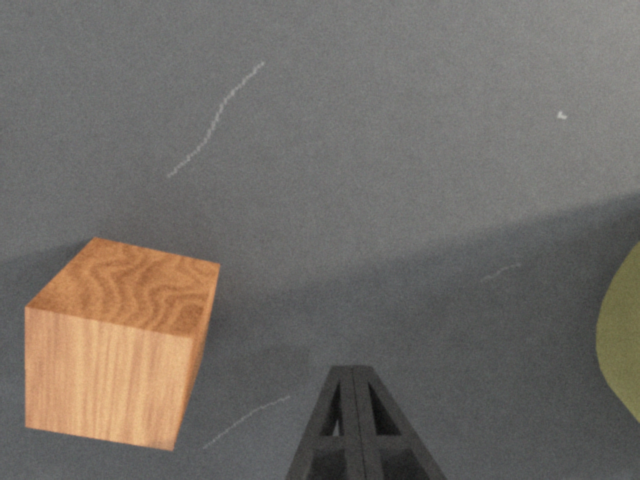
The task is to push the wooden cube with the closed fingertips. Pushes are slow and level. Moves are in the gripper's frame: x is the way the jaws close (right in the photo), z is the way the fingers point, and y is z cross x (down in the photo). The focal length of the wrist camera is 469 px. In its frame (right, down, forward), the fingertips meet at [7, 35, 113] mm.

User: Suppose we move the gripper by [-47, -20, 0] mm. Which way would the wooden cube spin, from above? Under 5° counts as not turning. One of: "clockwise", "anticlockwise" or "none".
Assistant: anticlockwise

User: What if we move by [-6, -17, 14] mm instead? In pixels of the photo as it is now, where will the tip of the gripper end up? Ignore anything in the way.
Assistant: [323, 295]
